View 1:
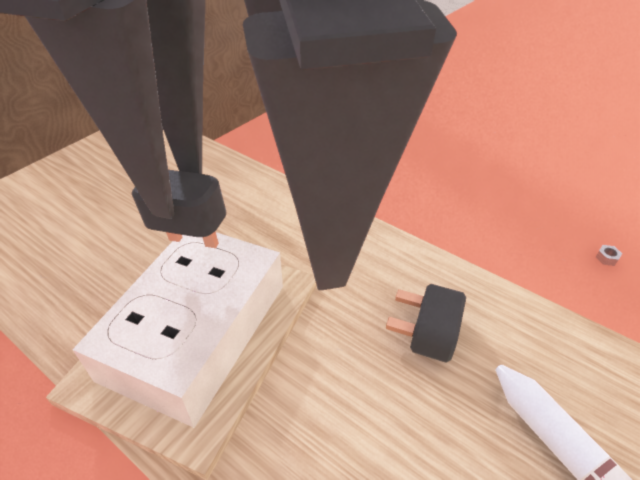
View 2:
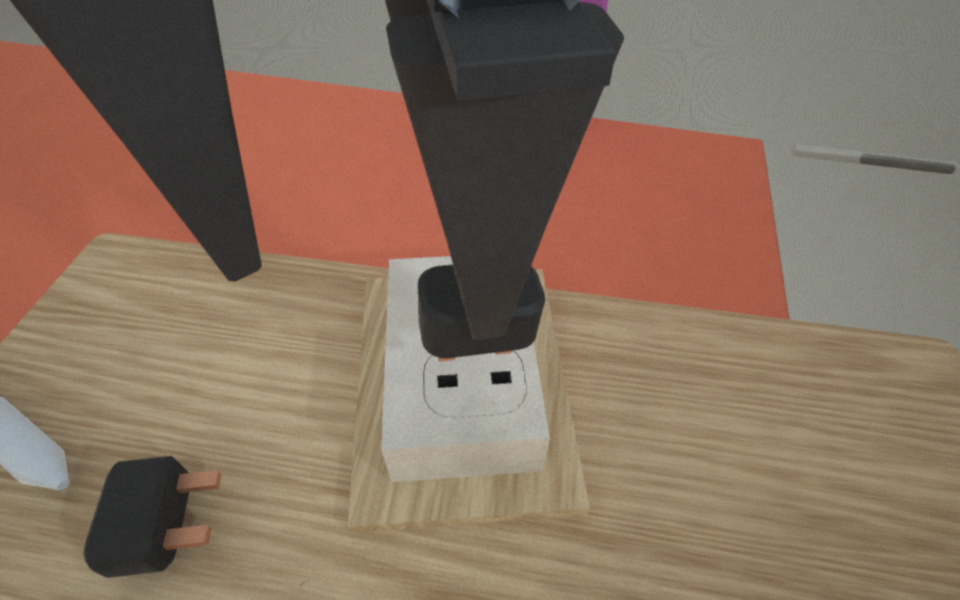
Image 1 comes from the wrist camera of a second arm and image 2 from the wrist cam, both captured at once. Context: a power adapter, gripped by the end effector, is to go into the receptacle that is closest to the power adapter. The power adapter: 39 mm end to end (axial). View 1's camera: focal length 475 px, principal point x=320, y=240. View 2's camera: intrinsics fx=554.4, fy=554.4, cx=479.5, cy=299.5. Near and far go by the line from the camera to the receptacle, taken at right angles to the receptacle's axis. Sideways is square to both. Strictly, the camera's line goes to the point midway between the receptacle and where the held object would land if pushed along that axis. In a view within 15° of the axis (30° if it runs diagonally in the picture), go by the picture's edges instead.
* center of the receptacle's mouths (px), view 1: x=200, y=266
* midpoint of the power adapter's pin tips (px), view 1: x=194, y=242
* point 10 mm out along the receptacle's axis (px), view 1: x=196, y=254
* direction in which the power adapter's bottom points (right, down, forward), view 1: [0.07, 0.73, 0.68]
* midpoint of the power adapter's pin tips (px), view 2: x=474, y=353
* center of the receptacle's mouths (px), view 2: x=474, y=379
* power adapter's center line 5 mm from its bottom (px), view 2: x=475, y=346
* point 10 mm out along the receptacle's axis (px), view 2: x=474, y=365
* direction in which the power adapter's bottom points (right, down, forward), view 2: [-0.07, 0.64, 0.76]
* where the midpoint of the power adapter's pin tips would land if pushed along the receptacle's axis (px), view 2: x=474, y=380
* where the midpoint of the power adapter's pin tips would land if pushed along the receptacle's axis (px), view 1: x=200, y=266
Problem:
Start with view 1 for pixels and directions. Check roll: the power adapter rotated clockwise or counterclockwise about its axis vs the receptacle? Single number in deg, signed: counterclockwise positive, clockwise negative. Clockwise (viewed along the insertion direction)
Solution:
6.6
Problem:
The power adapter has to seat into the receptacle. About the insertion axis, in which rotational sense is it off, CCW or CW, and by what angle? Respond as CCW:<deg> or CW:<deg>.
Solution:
CCW:6.6
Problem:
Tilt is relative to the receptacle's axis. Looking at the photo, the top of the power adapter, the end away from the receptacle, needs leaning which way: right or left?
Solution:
right
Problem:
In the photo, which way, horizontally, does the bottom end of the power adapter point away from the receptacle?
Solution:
Right
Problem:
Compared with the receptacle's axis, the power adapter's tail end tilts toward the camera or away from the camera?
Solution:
away
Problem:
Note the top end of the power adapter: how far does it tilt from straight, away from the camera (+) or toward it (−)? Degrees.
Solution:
2.6°
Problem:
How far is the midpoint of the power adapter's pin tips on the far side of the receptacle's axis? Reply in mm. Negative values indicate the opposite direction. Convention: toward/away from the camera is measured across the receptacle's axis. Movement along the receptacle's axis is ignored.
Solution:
0.4
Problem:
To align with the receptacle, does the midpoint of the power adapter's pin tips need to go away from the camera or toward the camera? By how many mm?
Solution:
toward, 0.4 mm
